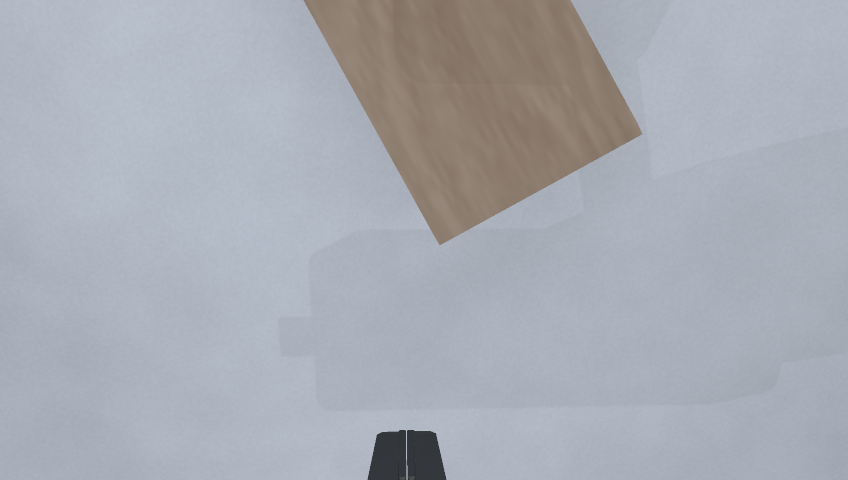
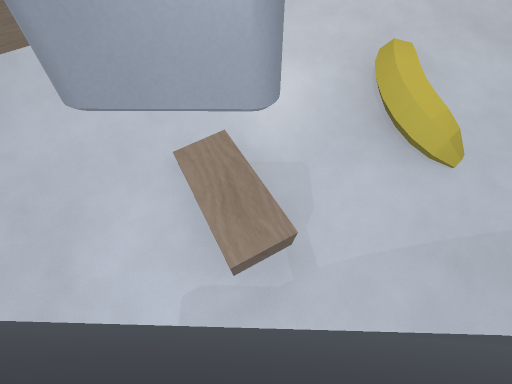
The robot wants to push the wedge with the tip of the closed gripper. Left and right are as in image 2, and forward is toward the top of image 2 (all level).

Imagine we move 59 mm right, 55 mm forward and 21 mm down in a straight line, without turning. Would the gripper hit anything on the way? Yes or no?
No
